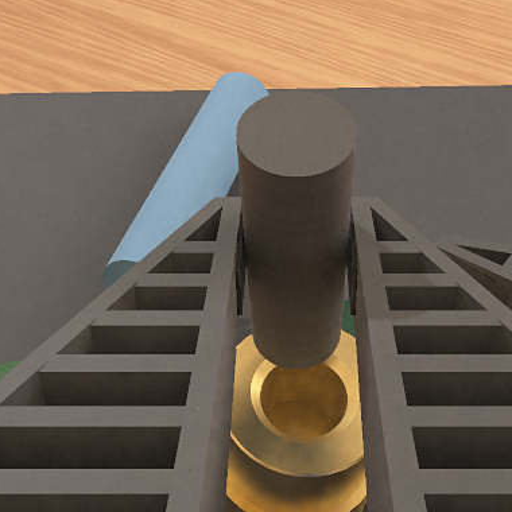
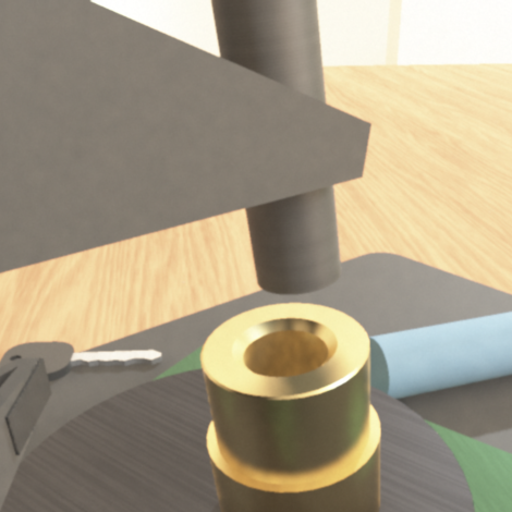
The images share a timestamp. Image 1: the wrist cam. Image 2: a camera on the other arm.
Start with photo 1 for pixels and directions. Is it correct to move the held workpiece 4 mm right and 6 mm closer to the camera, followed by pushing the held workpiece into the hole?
Not yet. Tilt the held workpiece's back end 5° right, pivoting on its leading end. Then make that move, and slide it straight in.
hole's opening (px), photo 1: [304, 392]
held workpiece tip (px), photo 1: [296, 330]
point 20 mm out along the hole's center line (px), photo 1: [316, 337]
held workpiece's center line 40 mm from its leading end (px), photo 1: [296, 181]
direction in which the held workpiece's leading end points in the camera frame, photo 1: [0.00, 0.61, 0.79]
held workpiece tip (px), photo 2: [299, 275]
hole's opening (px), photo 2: [284, 345]
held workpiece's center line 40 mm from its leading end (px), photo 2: [268, 37]
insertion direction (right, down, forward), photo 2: [0.07, 0.79, 0.61]
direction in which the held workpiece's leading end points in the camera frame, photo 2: [0.12, 0.83, 0.55]
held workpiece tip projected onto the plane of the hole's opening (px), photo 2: [303, 327]
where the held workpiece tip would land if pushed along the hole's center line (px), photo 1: [291, 361]
